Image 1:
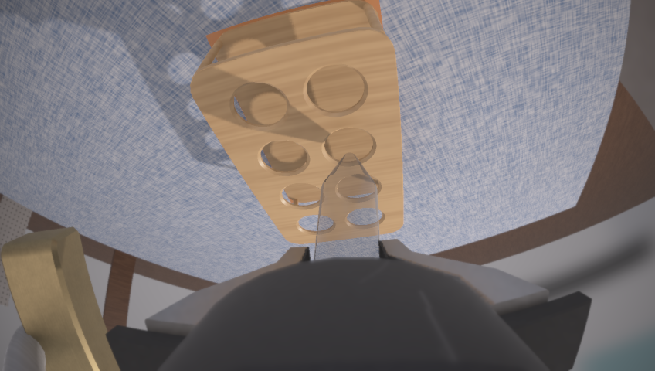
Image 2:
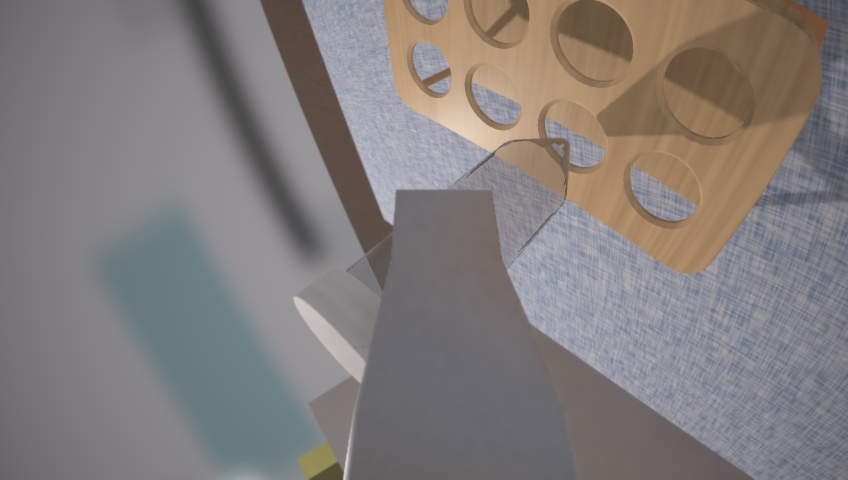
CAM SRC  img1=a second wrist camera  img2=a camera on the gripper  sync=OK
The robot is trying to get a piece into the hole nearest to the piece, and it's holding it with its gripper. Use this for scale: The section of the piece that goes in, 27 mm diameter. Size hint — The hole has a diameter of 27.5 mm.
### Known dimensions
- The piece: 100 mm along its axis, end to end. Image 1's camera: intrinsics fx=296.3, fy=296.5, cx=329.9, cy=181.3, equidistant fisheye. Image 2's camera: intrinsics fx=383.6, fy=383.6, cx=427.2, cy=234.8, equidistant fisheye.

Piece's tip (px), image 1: [349, 157]
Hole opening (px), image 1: [349, 148]
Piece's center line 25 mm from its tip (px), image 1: [349, 192]
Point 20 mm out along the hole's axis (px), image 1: [351, 175]
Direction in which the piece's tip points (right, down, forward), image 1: [0.06, -0.72, 0.69]
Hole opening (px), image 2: [571, 137]
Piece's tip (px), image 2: [561, 146]
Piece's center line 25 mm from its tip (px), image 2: [527, 180]
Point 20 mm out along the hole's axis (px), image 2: [541, 162]
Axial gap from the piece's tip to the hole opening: 7.3 mm
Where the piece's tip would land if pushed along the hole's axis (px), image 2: [572, 137]
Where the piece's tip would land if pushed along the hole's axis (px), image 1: [348, 147]

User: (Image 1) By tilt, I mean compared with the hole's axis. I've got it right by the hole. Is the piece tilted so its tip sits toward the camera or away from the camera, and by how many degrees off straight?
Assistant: Tip away from the camera, 5°

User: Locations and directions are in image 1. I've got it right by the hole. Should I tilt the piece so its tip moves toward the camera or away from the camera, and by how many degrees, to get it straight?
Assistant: Tip toward the camera, 5°

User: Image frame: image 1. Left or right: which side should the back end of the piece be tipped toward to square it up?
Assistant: Right

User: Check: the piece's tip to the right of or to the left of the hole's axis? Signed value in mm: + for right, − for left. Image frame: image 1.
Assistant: -0.1

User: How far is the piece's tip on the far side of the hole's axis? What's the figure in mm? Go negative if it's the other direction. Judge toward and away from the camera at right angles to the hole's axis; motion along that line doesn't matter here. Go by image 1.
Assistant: -0.2

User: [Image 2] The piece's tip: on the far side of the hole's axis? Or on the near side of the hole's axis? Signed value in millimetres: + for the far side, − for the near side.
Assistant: -0.1

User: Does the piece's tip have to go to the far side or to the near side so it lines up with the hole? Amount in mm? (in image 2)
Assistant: 0.1 mm to the far side
